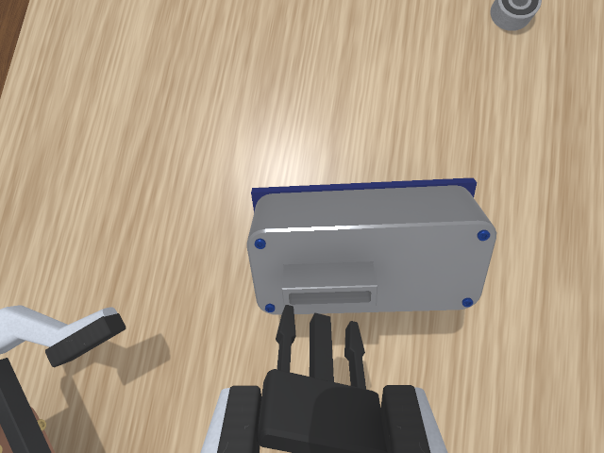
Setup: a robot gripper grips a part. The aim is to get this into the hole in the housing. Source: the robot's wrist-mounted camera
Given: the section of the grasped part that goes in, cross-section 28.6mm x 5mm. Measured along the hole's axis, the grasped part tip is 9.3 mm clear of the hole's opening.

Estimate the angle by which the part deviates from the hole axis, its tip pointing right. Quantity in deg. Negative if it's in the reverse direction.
0

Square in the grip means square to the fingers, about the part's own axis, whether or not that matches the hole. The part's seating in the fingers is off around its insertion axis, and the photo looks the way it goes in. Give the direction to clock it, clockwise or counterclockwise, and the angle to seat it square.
counterclockwise, 20°

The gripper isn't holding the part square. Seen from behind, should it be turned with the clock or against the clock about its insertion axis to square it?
It should be turned against the clock.

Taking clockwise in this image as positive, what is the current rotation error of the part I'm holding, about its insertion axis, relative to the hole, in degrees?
+22°

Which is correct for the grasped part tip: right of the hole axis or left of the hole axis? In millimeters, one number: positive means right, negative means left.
-4

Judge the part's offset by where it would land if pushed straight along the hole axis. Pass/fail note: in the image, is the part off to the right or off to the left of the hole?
Off to the left
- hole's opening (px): [329, 297]
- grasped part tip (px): [320, 318]
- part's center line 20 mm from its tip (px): [321, 369]
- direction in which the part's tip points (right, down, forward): [0.02, -0.55, 0.83]
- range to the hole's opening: 13.9 cm
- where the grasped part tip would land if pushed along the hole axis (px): [319, 298]
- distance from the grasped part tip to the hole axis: 4 mm
